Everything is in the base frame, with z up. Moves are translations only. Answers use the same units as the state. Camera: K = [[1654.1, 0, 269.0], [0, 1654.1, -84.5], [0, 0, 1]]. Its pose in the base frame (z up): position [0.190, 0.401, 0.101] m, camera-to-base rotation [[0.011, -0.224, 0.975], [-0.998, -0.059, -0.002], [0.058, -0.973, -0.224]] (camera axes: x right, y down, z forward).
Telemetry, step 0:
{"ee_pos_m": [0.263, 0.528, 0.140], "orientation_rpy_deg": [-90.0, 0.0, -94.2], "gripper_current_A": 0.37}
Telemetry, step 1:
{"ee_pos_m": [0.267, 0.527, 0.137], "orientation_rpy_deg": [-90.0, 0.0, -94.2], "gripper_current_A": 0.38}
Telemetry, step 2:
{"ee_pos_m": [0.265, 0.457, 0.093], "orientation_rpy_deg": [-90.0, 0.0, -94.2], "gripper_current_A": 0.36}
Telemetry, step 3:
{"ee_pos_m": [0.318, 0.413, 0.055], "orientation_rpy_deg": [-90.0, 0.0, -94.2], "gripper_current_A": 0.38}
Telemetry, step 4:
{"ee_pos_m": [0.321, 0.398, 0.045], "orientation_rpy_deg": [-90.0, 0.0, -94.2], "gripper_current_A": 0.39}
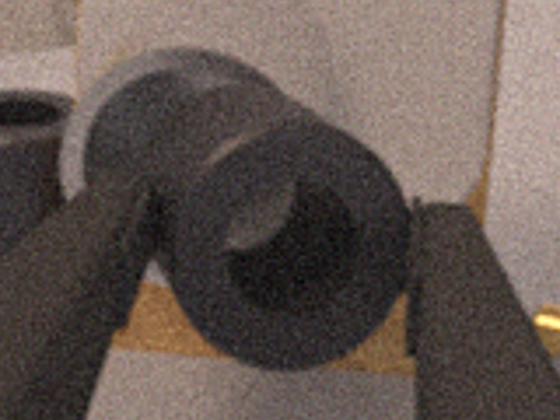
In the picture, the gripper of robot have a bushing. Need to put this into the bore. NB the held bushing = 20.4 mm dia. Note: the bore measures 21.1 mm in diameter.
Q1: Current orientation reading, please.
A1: [-90.0, 0.0, -94.2]
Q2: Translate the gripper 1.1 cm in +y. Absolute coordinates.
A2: [0.321, 0.409, 0.045]
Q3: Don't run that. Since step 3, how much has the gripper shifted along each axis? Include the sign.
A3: [0.003, -0.015, -0.010]
